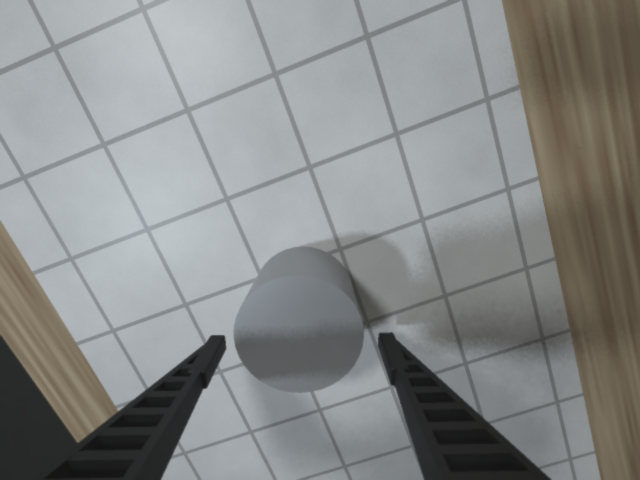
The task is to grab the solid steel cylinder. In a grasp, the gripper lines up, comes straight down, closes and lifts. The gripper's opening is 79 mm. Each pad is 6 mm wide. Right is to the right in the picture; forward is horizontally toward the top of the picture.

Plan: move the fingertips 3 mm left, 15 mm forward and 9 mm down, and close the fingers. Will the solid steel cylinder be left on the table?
No.

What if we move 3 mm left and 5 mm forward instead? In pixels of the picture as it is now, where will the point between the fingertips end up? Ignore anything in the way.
(296, 333)

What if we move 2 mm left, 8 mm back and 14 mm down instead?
(299, 340)
